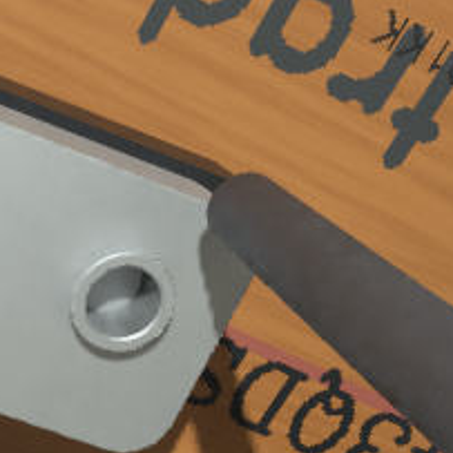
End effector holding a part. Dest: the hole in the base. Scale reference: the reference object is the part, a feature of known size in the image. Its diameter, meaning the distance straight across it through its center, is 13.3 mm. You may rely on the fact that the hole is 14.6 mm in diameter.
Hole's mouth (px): [124, 303]
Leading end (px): [243, 209]
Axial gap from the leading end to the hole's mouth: 0.87 cm
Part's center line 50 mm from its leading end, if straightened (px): [355, 297]
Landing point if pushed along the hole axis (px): [229, 197]
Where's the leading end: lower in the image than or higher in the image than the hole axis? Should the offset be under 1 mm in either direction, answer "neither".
Higher
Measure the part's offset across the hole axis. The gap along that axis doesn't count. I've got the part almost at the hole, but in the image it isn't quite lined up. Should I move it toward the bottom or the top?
bottom
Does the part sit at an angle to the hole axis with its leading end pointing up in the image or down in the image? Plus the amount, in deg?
Up, 1°
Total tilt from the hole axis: 1°
